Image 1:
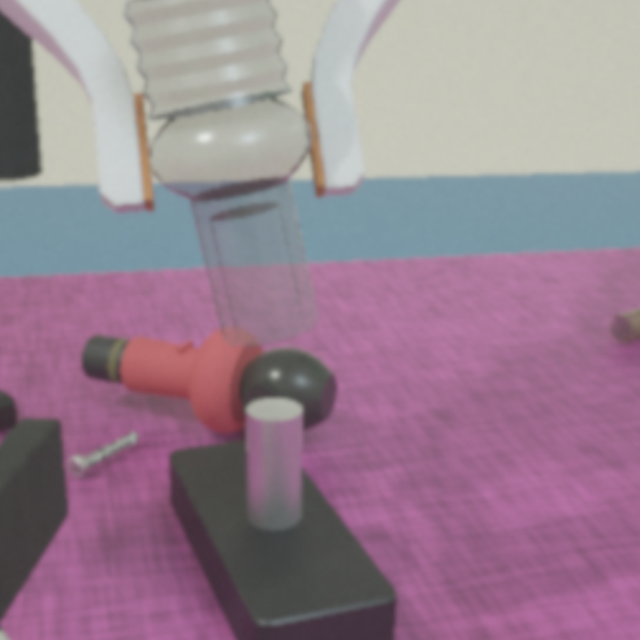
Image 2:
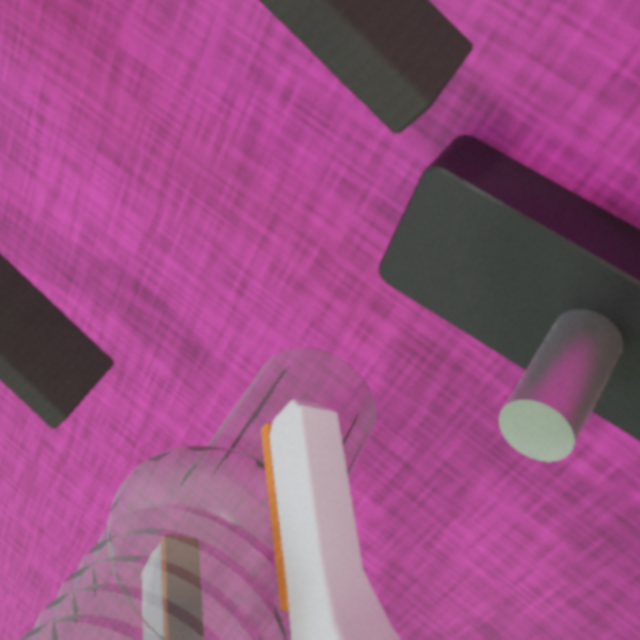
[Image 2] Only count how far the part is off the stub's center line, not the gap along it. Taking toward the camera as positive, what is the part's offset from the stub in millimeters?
8.4 mm

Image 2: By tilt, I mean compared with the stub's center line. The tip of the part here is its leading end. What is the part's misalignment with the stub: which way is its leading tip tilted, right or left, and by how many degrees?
Left, 7 degrees

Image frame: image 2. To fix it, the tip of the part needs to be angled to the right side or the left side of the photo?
It needs to be angled to the right side.

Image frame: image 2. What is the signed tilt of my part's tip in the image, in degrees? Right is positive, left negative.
-7°

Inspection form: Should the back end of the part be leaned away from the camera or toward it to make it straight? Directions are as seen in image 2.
The back end should be leaned 11° away from the camera.

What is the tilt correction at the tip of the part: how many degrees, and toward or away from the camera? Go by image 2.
11° toward the camera

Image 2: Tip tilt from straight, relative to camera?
11° away from the camera.

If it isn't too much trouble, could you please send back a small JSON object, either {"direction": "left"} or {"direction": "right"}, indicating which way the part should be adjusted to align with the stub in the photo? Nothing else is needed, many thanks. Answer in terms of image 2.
{"direction": "right"}
